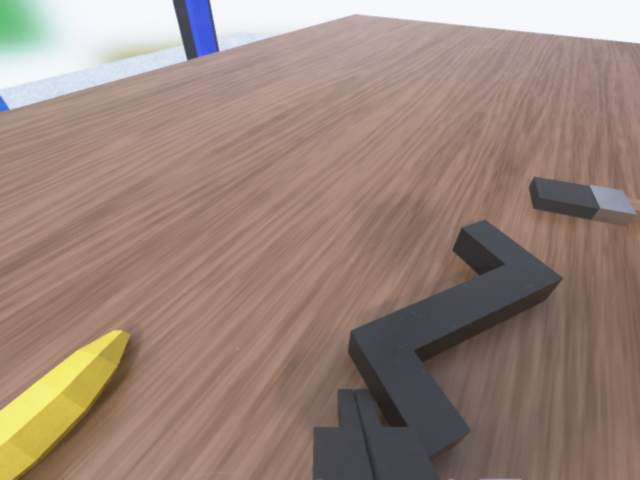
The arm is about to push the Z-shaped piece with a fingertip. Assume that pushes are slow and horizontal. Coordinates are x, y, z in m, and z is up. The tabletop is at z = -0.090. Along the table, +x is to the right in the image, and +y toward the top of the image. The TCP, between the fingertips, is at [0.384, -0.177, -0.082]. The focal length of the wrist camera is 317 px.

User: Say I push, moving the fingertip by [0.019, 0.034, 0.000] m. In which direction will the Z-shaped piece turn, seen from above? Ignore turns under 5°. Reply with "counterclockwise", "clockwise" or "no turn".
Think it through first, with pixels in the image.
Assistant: The push goes from [353, 399] to [381, 337].
In the image, it goes mostly up.
The center of mass is at [459, 313]. Projected to the push's height, it's at [457, 317].
The push's line passes left of the center of mass.
Pushing up, left of the center of mass, turns it clockwise.
Answer: clockwise
